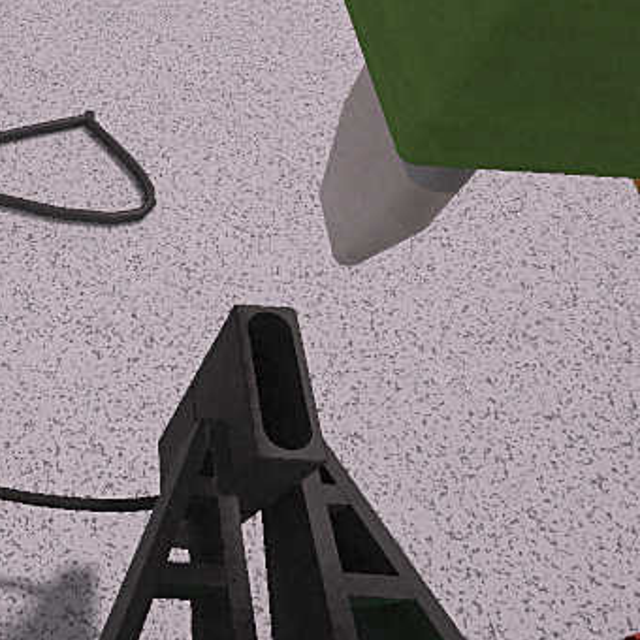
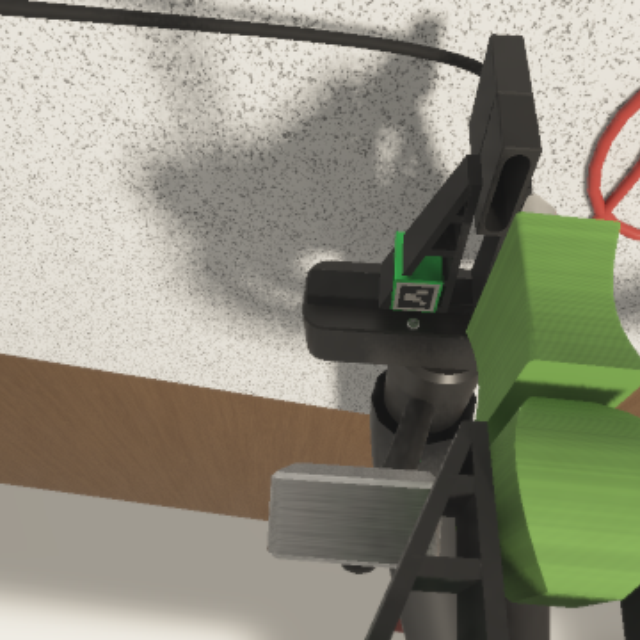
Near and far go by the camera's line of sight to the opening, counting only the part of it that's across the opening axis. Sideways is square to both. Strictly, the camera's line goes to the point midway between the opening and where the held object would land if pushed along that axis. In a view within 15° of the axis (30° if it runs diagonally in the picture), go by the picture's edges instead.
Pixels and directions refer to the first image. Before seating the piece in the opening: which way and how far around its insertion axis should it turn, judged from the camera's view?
counterclockwise 2°

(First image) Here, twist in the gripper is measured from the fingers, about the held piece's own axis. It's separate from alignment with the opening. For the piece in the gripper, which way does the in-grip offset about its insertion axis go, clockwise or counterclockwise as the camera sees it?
clockwise

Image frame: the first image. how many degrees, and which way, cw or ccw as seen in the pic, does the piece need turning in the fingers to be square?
2° ccw

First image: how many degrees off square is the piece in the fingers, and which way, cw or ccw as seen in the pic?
2° cw

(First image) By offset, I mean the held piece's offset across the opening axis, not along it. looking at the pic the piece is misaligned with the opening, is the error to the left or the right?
to the left

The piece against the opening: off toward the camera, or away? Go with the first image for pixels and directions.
away

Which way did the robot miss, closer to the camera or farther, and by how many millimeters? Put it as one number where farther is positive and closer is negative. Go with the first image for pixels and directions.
+8 mm
